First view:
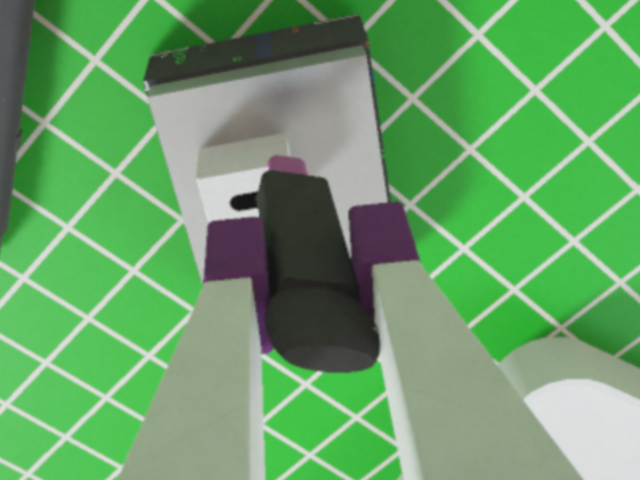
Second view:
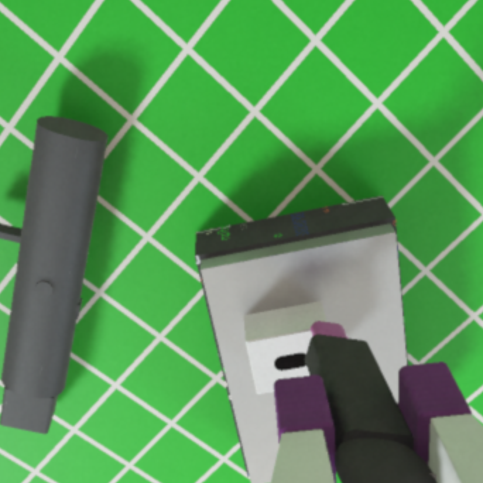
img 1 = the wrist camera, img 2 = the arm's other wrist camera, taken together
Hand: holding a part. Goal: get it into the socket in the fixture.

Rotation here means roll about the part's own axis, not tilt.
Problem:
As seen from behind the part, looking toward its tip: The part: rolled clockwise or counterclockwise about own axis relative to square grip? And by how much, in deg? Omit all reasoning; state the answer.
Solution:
17 degrees clockwise

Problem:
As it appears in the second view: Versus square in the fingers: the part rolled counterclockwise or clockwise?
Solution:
Clockwise

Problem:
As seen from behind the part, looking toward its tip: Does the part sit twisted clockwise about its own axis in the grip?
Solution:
Yes

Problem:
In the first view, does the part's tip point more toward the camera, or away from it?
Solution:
Away
